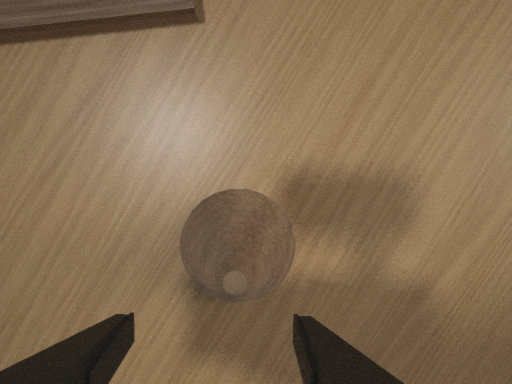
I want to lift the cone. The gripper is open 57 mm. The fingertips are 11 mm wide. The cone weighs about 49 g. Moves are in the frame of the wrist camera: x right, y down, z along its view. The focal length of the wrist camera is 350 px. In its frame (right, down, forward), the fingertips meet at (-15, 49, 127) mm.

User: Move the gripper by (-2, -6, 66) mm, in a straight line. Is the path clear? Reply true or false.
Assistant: false

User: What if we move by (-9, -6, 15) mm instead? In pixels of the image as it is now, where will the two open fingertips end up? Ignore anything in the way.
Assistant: (126, 298) and (268, 300)

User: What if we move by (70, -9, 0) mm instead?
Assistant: (330, 301) and (485, 303)
